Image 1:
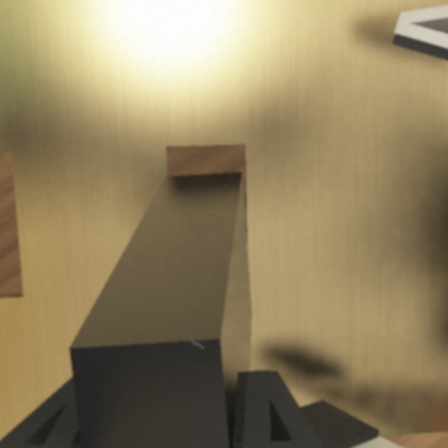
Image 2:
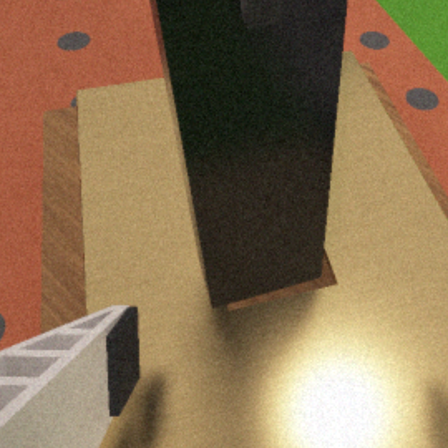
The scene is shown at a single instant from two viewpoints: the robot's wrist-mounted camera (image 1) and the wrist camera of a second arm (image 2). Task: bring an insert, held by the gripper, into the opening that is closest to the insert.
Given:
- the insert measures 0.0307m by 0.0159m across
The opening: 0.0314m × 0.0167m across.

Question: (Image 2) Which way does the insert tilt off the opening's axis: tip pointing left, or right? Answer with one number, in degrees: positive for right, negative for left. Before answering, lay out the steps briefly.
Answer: Tip at (259, 269)
50 mm back along its center line: (252, 131)
If it were straight, that would be at (257, 146)
The difference has a component of 5.3 px left
At about 4.83 px/mm, that's 5.3 / 4.83 = 1.1 mm
Its rear end leans asin(1.1 / 50) = 1° that way, so its tip points right
So: 1
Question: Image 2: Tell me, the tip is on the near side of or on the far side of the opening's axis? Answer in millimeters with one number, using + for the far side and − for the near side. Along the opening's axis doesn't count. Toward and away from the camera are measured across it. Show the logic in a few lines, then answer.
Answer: Image 2: tip at (259, 269), opening at (277, 271)
Image 1: tip at (209, 246), opening at (208, 219)
Let g be the gap along the axis, d the offset away from image 2's camera, and s the offset to the right in image 2
s ≈ -4.9 mm
In image 2 it looks 0.5 mm out along the axis: 0.49 g + 0.87 d + 0.03 s = 0.5
In image 1 it looks -0.7 mm across the axis (right is positive): -0.92 d + 0.39 s = -0.7
Solving: g = 3.7 mm, d = -1.3 mm
So: -1.3
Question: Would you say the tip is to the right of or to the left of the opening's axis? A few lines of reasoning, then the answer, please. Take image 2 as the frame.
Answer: Tip at (259, 269), opening at (277, 271)
Gap along the axis ≈ 3.6 mm
Pushed straight in, it lands at (259, 275)
Its miss has a component of 17.1 px left
Scale that way ≈ 3.51 px/mm
Offset = 17.1 / 3.51 = 4.9 mm
So: left
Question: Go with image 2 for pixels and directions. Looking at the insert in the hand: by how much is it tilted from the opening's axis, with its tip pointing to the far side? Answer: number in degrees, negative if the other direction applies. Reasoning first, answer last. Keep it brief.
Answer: Tip at (259, 269)
50 mm back along its center line: (252, 131)
If it were straight, that would be at (257, 146)
The difference has a component of 15.4 px to the far side
At about 3.48 px/mm, that's 15.4 / 3.48 = 4.4 mm
Its rear end leans asin(4.4 / 50) = 5° that way, so its tip points to the near side
So: -5
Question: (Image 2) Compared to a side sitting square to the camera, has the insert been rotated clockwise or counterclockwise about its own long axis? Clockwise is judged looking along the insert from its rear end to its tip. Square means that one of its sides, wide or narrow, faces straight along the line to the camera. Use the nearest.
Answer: counterclockwise
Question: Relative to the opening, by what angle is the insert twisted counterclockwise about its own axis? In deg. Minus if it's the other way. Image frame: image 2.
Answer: 3
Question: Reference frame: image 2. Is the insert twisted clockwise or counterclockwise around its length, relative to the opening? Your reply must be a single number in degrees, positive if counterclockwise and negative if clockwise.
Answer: 3
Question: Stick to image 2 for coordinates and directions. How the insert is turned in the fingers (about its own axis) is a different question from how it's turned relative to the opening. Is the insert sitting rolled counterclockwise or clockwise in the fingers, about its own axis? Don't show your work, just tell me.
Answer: counterclockwise
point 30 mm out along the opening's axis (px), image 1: (214, 252)
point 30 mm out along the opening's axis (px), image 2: (279, 209)
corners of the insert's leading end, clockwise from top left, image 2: (199, 261), (301, 234), (321, 277), (211, 308)
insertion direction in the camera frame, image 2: [-0.05, 0.63, 0.77]
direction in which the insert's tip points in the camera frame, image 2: [-0.02, 0.70, 0.72]
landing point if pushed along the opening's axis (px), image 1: (209, 242)
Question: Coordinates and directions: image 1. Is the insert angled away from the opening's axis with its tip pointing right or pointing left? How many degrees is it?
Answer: right, 5°
